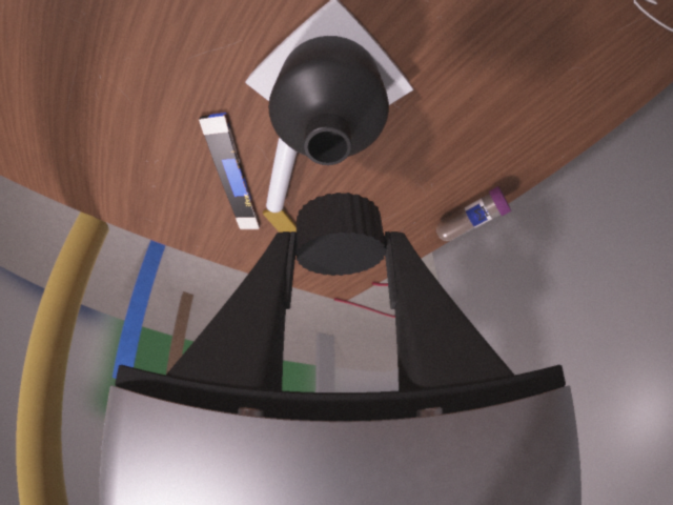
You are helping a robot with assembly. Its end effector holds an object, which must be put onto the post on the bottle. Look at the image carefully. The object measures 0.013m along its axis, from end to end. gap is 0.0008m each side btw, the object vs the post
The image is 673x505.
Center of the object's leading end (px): [338, 219]
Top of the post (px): [327, 147]
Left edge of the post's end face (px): [303, 147]
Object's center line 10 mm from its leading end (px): [340, 246]
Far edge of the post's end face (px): [327, 166]
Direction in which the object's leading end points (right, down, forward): [-0.06, -0.86, 0.50]

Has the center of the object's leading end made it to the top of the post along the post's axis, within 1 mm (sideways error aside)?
No
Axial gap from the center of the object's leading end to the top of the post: 36.8 mm
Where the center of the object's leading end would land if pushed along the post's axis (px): [337, 150]

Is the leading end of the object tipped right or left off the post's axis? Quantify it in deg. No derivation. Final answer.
Left, 2.6 degrees

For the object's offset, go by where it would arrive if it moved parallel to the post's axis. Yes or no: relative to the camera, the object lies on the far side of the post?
Yes

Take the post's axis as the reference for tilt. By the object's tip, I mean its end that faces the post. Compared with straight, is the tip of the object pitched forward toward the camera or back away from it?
The tip is pitched forward toward the camera.

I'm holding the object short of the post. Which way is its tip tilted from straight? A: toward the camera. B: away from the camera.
A
